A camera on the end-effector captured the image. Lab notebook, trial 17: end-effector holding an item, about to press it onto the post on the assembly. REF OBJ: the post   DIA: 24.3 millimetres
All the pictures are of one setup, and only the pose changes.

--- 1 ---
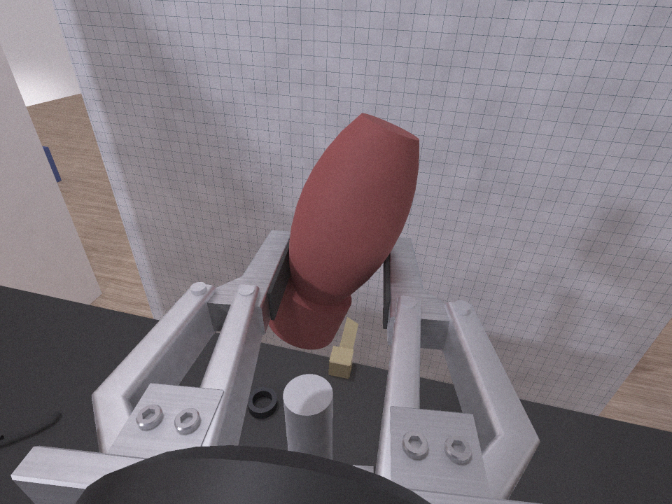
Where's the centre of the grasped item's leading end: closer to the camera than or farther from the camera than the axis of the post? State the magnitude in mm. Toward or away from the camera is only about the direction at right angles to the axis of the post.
Closer, 4.5 mm
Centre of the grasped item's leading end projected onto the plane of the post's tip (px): (305, 401)

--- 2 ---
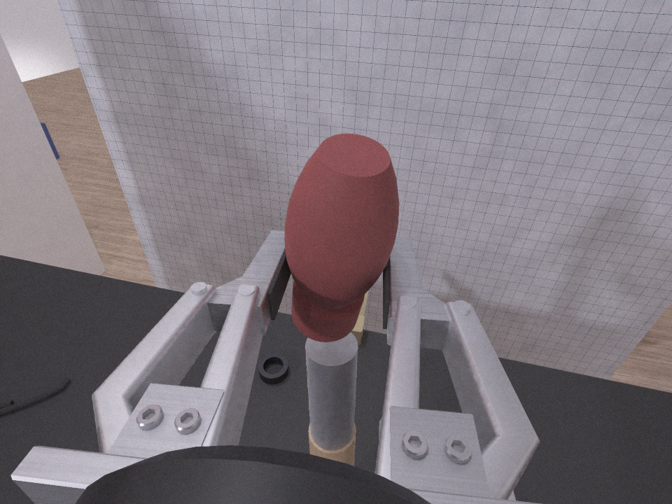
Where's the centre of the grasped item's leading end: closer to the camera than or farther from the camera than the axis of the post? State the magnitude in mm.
Farther, 4.5 mm
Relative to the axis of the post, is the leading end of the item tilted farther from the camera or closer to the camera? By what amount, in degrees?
Farther, 17 degrees
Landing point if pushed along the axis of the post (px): (325, 337)

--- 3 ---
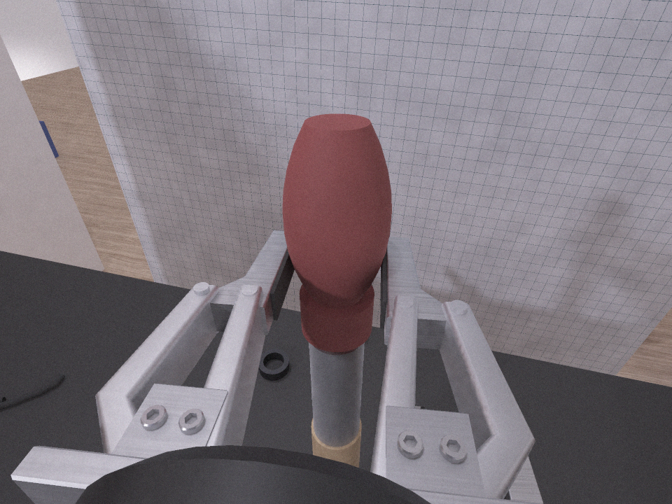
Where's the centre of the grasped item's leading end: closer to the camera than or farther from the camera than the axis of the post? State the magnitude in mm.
0.0 mm
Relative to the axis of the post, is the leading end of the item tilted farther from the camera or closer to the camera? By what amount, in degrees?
0 degrees
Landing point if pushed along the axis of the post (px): (336, 333)

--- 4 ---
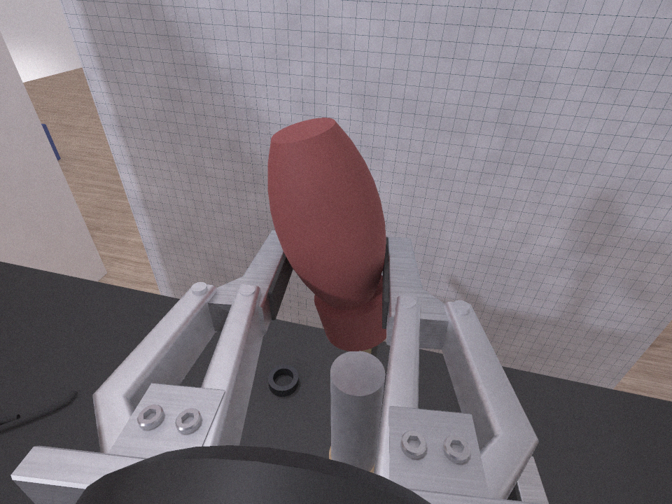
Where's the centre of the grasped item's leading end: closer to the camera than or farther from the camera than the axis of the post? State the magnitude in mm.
Farther, 6.7 mm
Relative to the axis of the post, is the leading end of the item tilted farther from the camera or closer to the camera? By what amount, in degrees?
Farther, 3 degrees
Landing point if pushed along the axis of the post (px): (357, 360)

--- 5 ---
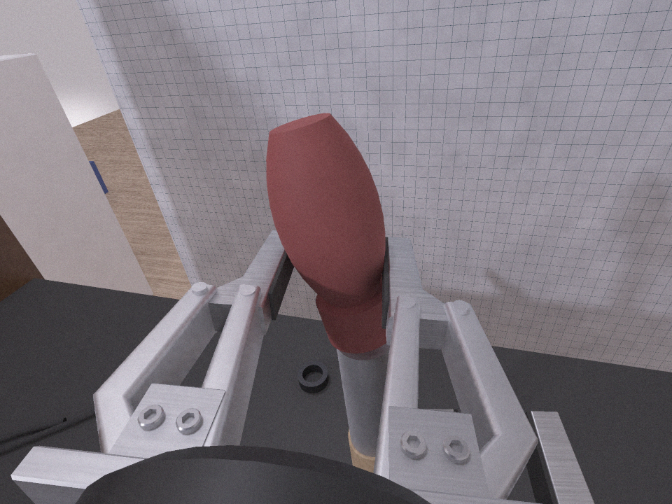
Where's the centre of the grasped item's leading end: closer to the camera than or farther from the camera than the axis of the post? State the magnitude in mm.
Farther, 0.1 mm
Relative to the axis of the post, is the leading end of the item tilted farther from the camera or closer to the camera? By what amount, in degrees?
Closer, 3 degrees
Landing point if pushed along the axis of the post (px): (364, 337)

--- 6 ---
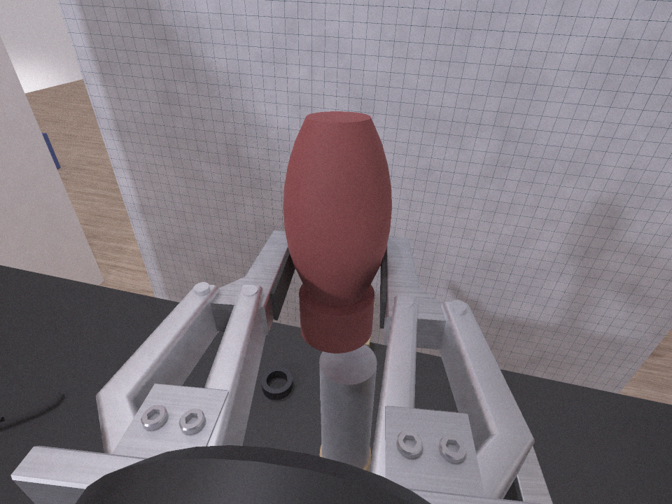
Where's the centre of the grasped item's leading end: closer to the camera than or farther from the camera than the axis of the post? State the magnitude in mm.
Farther, 5.8 mm
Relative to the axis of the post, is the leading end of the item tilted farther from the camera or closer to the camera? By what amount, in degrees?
Closer, 2 degrees
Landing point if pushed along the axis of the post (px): (336, 350)

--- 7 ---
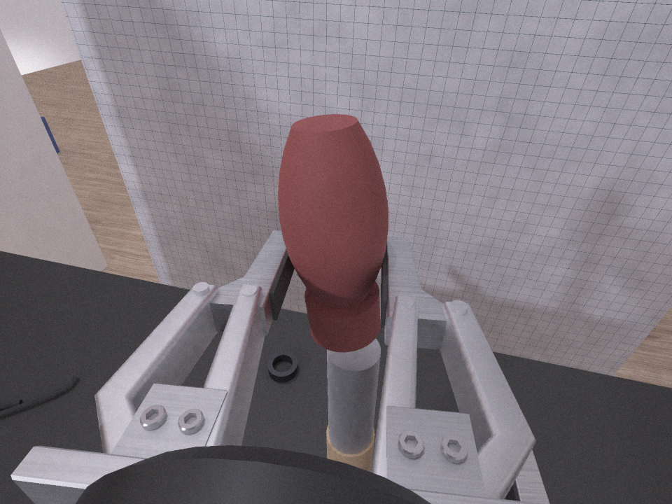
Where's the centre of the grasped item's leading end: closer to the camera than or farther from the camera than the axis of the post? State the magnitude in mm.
Closer, 1.3 mm
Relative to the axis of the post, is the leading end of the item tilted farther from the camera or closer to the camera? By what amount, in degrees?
Closer, 1 degree
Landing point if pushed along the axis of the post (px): (344, 350)

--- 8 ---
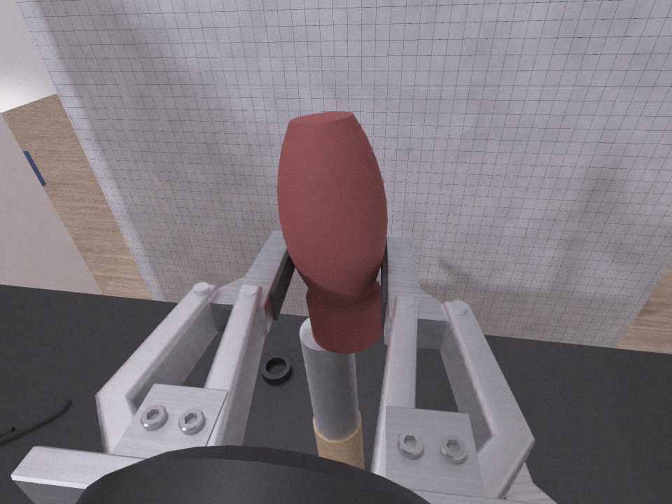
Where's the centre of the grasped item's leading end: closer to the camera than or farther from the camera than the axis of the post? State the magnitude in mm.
Closer, 9.6 mm
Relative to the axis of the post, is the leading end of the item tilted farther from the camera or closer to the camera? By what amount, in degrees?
Closer, 5 degrees
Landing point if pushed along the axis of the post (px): (349, 343)
